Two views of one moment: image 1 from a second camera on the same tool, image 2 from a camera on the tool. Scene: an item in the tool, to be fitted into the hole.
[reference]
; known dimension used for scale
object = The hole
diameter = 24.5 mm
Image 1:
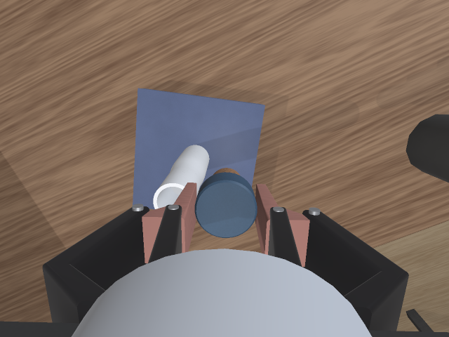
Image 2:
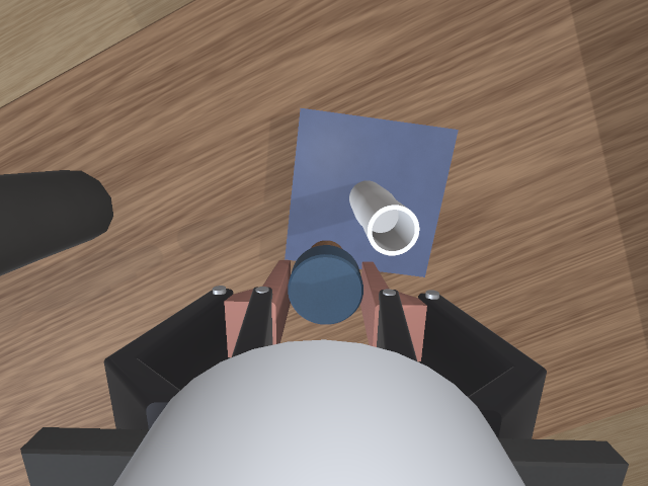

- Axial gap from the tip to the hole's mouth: 3 mm
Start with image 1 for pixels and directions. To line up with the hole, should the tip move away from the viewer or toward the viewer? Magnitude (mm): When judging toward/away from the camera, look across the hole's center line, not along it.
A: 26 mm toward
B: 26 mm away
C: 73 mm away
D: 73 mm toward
B
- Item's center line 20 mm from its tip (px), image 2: (326, 270)
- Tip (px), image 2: (326, 258)
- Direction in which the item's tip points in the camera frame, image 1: [0.01, -0.27, 0.96]
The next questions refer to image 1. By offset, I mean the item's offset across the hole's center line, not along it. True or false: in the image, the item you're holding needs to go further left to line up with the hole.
True
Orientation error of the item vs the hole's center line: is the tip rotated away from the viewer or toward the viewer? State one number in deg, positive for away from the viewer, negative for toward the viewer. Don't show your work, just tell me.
0
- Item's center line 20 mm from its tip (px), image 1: (226, 193)
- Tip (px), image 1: (226, 183)
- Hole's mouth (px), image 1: (173, 202)
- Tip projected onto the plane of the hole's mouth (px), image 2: (326, 257)
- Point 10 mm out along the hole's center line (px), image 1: (170, 208)
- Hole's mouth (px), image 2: (393, 230)
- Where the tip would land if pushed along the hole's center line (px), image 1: (226, 181)
